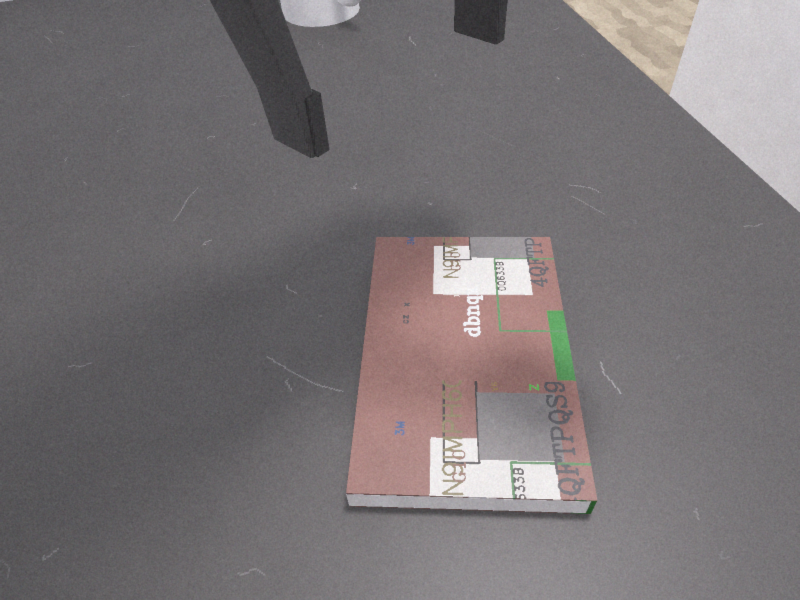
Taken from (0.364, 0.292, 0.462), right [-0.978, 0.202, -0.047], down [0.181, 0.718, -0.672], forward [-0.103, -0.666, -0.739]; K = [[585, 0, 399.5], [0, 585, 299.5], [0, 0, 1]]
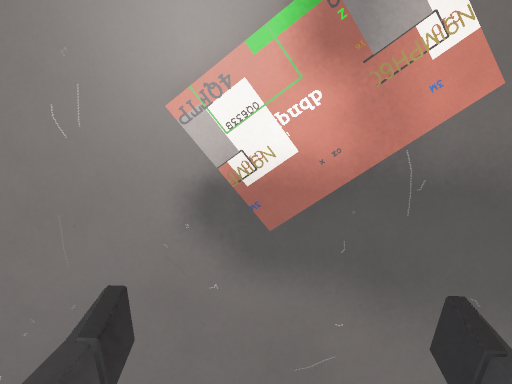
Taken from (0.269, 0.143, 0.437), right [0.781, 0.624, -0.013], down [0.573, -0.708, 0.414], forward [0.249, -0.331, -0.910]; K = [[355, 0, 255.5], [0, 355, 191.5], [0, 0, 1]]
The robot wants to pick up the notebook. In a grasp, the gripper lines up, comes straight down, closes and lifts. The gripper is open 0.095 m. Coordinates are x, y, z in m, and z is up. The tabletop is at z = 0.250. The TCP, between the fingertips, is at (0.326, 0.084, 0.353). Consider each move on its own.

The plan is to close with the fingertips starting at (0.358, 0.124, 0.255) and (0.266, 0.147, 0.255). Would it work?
Yes

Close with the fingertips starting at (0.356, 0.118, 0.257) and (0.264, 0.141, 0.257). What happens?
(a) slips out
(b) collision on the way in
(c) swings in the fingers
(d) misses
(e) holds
e

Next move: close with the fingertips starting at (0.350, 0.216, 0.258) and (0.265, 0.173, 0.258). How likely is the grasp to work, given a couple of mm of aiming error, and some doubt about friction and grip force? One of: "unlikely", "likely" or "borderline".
unlikely

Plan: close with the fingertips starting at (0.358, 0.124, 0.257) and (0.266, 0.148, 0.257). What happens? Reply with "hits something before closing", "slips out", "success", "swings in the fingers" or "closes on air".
success

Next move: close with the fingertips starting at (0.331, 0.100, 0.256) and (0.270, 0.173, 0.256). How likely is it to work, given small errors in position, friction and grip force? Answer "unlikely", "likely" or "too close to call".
unlikely

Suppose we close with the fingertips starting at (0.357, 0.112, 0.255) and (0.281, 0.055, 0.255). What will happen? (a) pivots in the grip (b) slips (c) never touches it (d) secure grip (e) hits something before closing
e

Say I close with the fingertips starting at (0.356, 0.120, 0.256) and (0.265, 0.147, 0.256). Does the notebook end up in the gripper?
Yes

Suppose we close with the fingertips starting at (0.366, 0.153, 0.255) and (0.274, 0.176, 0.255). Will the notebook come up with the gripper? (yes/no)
yes

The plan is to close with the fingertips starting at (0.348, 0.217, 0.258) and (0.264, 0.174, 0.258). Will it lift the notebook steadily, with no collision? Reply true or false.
false

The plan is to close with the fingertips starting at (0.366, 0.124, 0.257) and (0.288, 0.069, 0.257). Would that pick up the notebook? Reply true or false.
false

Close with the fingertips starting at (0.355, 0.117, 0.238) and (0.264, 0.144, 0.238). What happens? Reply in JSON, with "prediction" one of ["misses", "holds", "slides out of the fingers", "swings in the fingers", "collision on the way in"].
{"prediction": "collision on the way in"}

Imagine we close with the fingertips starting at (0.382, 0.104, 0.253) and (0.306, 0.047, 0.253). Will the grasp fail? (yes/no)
yes
